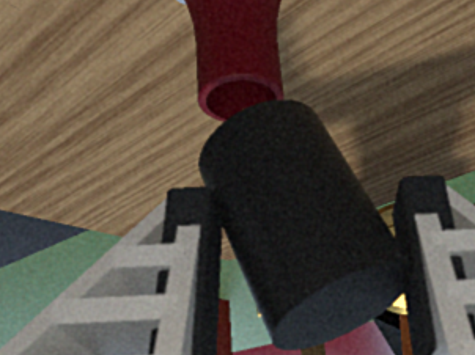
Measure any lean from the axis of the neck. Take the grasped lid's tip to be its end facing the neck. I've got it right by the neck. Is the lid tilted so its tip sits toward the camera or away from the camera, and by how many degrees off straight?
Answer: Tip away from the camera, 10.8°
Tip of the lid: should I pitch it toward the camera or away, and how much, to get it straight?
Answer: Toward, 10.8°
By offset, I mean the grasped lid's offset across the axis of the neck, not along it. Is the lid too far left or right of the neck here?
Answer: right
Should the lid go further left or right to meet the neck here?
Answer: left
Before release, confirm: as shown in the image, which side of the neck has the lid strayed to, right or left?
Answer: Right
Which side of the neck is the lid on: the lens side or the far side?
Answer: the lens side
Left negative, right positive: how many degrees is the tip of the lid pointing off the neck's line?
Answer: -17.7°
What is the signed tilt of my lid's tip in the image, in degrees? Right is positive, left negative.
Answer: -17.7°
